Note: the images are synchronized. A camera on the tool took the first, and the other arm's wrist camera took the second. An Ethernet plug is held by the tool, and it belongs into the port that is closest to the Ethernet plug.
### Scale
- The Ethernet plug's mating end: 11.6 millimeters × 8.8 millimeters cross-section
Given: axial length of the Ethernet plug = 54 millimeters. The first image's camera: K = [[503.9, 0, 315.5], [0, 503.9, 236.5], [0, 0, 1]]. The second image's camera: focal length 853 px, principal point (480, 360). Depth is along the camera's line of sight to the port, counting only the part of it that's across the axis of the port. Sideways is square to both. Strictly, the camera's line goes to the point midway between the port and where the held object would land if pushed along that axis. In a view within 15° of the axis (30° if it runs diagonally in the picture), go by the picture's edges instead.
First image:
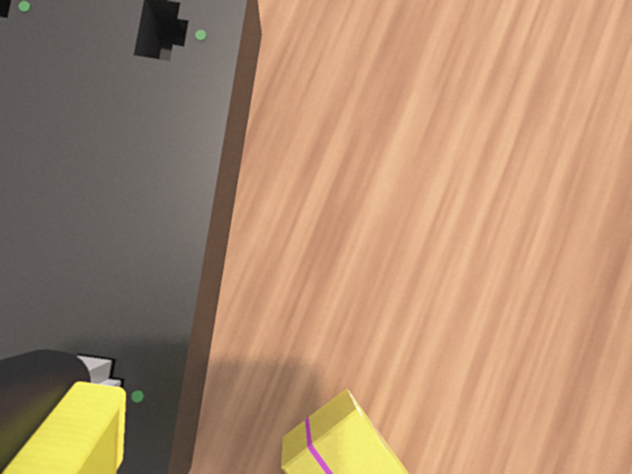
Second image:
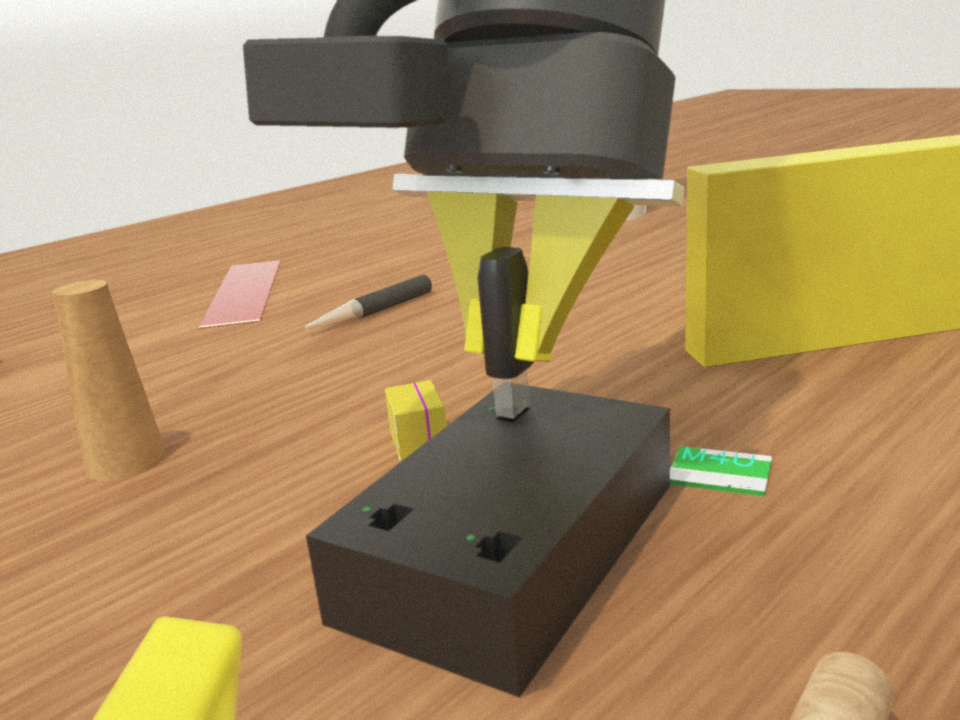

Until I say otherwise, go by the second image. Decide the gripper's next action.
It's lined up and straight, so push it straight in.
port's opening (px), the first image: (90, 389)
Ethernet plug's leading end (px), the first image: (87, 390)
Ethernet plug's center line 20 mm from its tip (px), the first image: (29, 421)
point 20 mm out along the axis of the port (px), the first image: (34, 419)
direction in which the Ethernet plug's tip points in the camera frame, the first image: [-0.05, 0.09, 1.00]
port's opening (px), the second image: (513, 413)
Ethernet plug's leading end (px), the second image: (513, 410)
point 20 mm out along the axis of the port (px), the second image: (509, 358)
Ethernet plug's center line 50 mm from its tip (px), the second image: (502, 265)
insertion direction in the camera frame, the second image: [0.08, 0.92, 0.37]
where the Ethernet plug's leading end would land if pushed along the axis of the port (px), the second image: (513, 413)
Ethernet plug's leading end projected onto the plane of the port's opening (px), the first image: (90, 389)

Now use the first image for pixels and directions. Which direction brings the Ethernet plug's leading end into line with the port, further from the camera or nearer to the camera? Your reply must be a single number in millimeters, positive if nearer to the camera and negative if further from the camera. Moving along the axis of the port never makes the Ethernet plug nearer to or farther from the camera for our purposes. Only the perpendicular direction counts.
0.0
